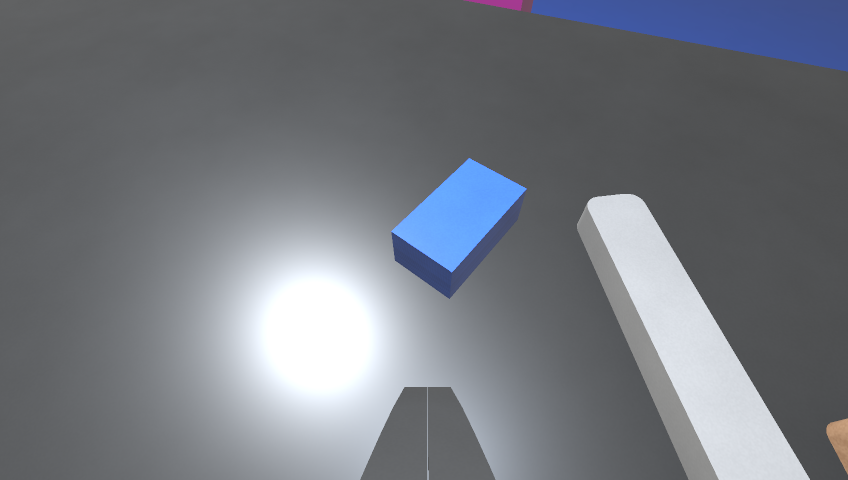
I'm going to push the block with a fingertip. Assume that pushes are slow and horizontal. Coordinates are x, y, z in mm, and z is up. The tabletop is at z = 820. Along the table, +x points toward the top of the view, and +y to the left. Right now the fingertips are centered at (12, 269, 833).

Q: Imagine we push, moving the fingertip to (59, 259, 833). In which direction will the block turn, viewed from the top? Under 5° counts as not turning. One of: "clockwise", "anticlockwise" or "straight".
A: straight

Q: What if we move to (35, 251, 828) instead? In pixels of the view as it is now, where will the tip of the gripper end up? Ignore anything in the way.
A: (477, 331)

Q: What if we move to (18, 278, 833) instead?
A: (399, 376)

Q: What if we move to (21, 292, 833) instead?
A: (354, 365)
